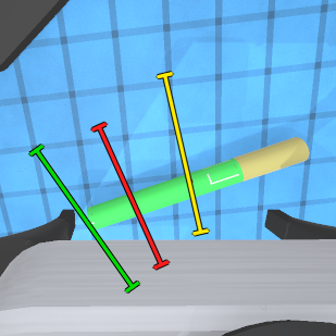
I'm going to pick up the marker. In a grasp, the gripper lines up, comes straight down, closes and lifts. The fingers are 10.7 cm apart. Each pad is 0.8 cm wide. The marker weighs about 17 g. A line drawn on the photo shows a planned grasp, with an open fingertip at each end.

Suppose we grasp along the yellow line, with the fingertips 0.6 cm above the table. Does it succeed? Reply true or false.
true
